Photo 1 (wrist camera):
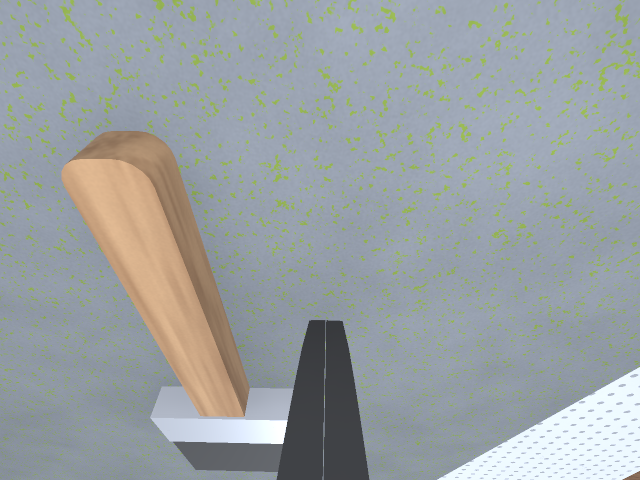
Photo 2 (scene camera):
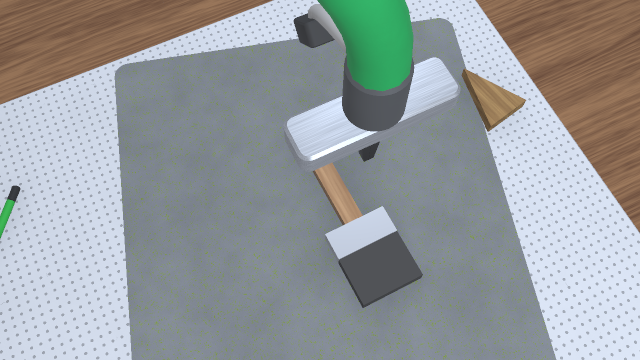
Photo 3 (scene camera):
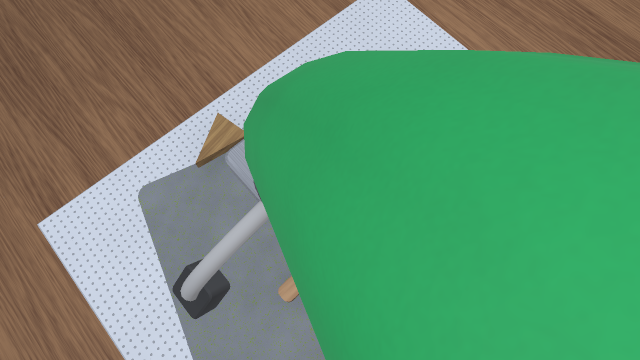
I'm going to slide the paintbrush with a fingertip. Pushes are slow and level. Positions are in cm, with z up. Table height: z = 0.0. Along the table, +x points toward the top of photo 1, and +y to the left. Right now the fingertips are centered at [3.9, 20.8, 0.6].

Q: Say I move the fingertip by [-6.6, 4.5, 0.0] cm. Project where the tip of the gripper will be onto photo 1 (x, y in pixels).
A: [222, 413]

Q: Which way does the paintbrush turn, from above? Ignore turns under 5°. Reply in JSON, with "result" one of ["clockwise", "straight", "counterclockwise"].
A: {"result": "straight"}
